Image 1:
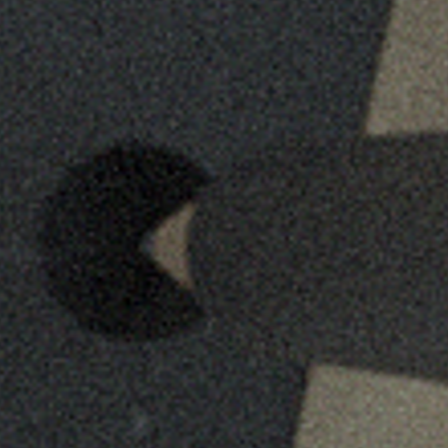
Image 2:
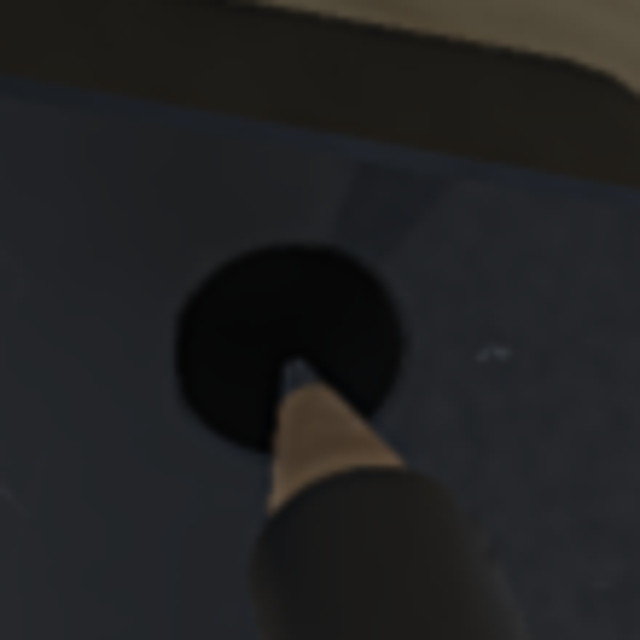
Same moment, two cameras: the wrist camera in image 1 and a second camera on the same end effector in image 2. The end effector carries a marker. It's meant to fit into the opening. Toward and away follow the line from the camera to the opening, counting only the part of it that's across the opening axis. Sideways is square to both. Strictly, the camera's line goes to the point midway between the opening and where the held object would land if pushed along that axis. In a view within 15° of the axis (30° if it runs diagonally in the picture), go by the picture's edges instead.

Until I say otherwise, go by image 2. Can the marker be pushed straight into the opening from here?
Yes. It's lined up and straight, so push it straight in.
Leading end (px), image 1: (151, 245)
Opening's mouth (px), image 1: (141, 243)
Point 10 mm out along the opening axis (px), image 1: (186, 245)
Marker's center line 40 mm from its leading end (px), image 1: (375, 253)
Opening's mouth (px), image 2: (289, 355)
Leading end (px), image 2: (295, 370)
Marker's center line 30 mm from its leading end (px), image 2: (376, 596)
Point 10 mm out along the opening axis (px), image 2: (313, 421)
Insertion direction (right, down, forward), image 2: [0.04, -0.38, 0.93]
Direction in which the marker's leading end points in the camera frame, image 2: [0.04, -0.38, 0.92]
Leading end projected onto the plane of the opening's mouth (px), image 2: (290, 355)
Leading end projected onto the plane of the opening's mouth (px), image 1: (141, 244)
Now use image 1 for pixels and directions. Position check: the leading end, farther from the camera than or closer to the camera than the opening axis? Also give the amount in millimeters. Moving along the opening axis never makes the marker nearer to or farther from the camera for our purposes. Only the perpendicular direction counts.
0 mm
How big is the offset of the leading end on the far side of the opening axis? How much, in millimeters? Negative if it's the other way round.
0
